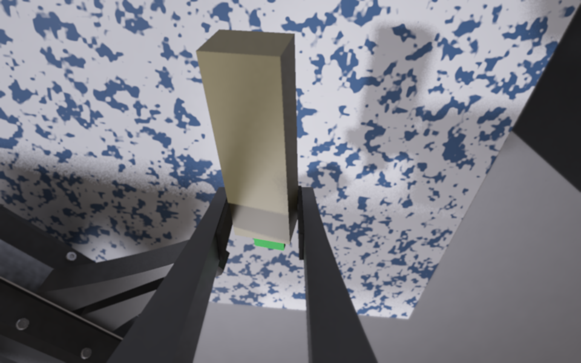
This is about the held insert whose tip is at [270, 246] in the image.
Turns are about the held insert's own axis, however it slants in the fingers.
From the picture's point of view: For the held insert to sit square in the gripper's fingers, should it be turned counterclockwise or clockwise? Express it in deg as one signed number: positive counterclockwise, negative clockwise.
+14
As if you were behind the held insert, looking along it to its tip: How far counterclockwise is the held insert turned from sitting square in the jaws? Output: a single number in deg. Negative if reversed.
-14
